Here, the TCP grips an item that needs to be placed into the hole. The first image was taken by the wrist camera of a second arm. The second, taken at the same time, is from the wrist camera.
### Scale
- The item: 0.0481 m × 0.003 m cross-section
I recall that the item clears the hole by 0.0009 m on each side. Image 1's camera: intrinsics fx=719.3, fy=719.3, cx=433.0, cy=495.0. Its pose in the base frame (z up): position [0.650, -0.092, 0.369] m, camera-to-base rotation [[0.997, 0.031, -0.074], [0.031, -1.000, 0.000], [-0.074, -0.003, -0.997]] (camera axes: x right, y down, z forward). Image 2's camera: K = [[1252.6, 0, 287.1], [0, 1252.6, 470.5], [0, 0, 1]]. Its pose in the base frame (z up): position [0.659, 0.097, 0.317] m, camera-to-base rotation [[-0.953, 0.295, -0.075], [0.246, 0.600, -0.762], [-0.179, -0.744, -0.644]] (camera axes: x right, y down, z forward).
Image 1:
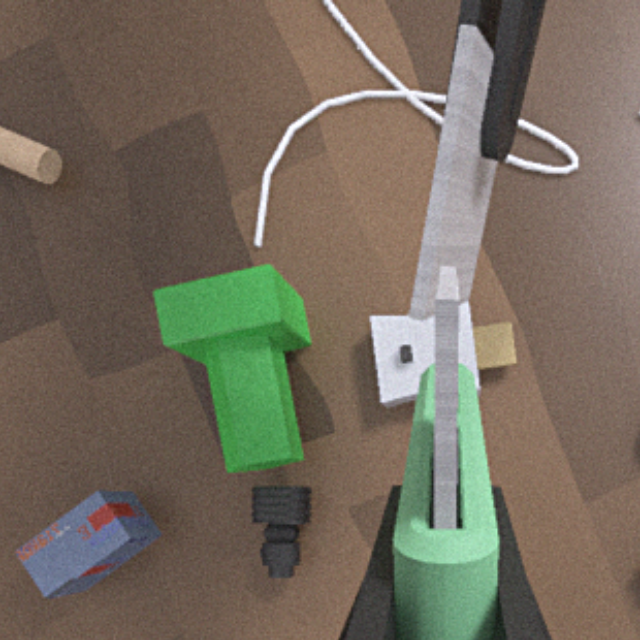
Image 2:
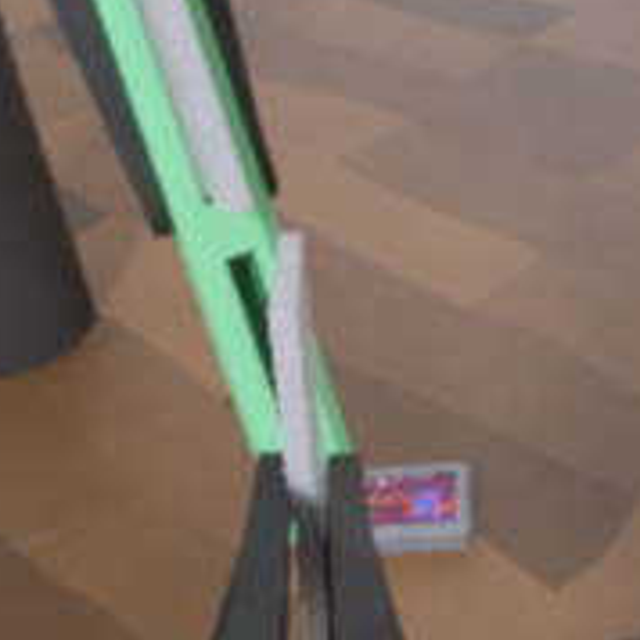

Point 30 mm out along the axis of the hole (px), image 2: (325, 448)
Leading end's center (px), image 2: (307, 396)
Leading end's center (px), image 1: (442, 308)
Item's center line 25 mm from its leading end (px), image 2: (306, 450)
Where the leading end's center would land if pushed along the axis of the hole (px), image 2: (287, 370)

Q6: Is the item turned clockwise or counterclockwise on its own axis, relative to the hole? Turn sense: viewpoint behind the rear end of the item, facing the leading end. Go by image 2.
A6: Clockwise
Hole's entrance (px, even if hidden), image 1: (446, 385)

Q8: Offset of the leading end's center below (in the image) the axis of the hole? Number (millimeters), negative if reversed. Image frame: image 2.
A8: -5.0

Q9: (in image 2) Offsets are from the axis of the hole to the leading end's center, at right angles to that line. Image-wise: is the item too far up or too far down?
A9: Too far up
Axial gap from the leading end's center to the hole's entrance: 18.8 mm

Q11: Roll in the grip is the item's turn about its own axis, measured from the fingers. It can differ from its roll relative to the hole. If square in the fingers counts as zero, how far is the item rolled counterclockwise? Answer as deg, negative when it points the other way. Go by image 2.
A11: +6
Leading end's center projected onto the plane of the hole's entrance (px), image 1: (442, 390)

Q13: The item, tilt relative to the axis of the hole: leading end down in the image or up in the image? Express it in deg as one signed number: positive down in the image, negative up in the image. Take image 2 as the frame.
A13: -3

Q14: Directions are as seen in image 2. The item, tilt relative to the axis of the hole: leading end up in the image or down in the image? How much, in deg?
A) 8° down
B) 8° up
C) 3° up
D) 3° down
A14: C
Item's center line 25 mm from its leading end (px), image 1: (465, 191)
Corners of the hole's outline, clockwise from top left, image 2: (226, 260), (254, 250), (349, 530), (323, 539)
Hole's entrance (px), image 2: (290, 400)
